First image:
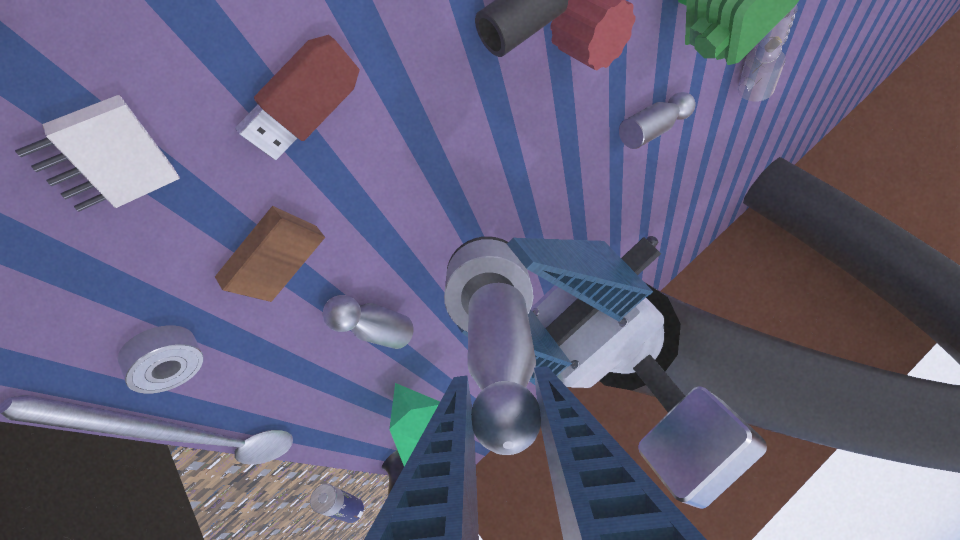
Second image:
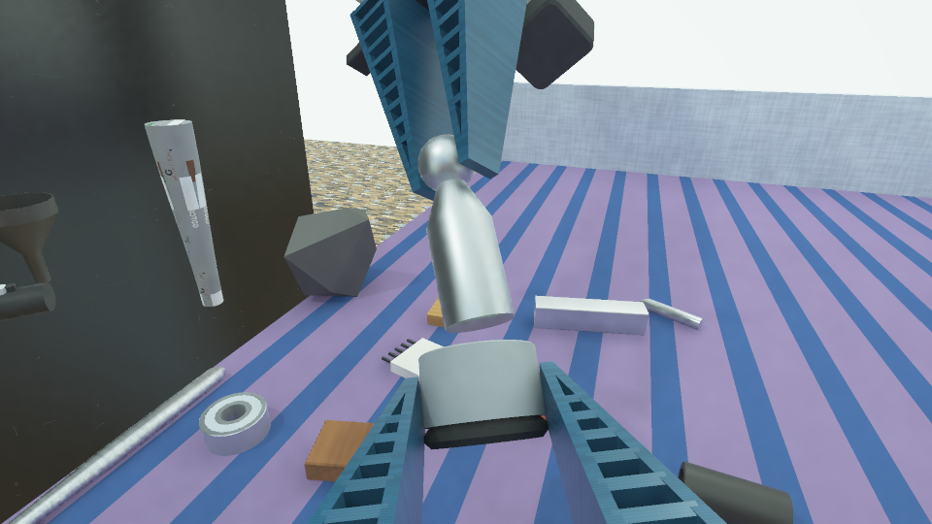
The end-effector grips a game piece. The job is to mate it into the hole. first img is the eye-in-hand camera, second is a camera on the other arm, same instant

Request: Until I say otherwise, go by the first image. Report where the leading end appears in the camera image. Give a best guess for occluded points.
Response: (497, 306)
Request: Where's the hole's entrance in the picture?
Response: (488, 298)
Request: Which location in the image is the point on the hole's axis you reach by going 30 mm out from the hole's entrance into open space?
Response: (492, 340)
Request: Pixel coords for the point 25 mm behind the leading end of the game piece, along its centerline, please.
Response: (500, 351)
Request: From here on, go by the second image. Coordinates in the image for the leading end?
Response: (480, 324)
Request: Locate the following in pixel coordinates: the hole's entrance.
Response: (476, 352)
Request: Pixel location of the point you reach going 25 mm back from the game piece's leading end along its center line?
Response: (463, 243)
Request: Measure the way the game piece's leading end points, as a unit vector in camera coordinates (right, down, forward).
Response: [0.20, 0.94, -0.29]
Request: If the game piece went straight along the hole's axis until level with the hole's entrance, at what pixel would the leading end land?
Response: (483, 350)
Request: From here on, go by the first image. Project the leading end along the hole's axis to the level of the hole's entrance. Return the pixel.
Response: (496, 297)
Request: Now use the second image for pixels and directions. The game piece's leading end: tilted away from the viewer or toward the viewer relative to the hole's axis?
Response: away
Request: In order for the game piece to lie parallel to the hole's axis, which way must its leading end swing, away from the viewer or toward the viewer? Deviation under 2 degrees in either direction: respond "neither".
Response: toward
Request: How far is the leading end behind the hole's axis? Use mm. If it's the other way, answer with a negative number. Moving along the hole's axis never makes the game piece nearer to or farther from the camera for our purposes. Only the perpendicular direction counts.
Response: -1.8
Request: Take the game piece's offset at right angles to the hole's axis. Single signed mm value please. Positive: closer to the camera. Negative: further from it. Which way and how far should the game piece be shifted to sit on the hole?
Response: -1.8
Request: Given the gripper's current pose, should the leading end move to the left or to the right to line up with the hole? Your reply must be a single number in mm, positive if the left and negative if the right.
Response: 1.9
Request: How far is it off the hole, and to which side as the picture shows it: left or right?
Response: 1.9 mm to the right
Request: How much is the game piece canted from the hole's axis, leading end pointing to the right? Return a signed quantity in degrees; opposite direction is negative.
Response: 5
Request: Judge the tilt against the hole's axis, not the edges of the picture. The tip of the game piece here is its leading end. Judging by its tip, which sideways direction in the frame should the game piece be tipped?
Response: Left
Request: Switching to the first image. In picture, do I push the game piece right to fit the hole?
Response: No
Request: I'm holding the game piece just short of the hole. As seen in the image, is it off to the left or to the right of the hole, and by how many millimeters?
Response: To the right, 2.7 mm
